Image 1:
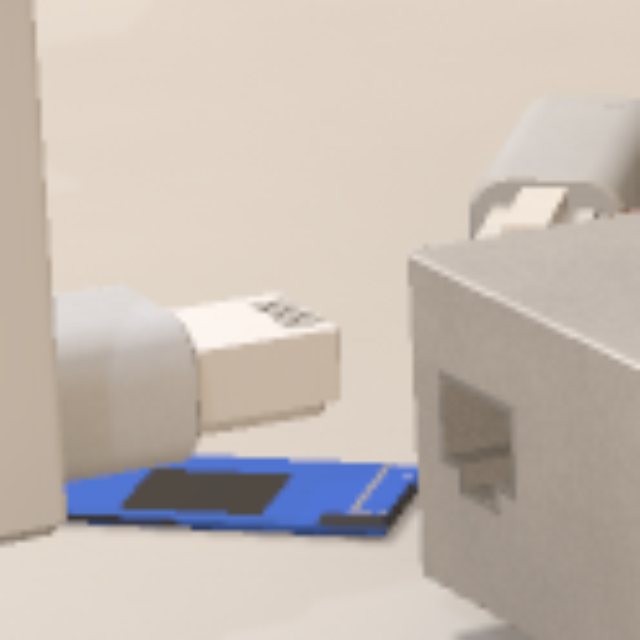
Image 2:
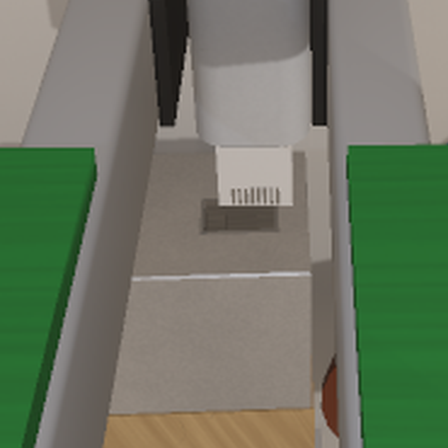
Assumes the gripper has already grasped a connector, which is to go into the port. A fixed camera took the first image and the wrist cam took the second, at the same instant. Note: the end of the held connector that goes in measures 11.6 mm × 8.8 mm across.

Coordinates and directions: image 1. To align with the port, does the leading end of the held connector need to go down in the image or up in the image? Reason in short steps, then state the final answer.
Tip at (310, 346), port at (477, 434)
Gap along the axis ≈ 14.5 mm
Pushed straight in, it lands at (454, 319)
Its miss has a component of 117.2 px up in the image
Scale that way ≈ 11.31 px/mm
Offset = 117.2 / 11.31 = 10.4 mm
Final answer: down
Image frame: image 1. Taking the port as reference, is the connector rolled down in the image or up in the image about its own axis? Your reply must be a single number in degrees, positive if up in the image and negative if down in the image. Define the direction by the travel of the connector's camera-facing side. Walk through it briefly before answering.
Across its tip, its midline runs from (309, 298) to (312, 394)
Matched to the port, that would run from (309, 297) to (312, 394)
So it's rolled about 2° down in the image
Final answer: -2
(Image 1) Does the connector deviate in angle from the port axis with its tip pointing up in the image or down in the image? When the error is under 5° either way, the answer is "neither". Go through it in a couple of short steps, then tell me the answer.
Tip at (310, 346)
20 mm back along its center line: (105, 380)
If it were straight, that would be at (105, 384)
The difference has a component of 3.9 px up in the image
At about 11.79 px/mm, that's 3.9 / 11.79 = 0.3 mm
Its back end leans asin(0.3 / 20) = 1° that way, so its tip points down in the image
Final answer: neither
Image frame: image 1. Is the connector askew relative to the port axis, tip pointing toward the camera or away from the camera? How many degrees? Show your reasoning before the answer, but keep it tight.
If it were straight, the connector would be seen about 64° from end-on
It's seen about 64° from end-on
Its back end leans 64 - 64 = 0°
Final answer: 0°
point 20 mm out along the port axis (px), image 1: (279, 474)
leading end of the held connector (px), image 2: (256, 191)
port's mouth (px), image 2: (239, 215)
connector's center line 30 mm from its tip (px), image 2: (250, 42)
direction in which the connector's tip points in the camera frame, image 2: [0.00, 0.85, 0.52]
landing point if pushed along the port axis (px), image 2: (258, 256)
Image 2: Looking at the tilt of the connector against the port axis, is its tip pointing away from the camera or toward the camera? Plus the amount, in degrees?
away, 1°
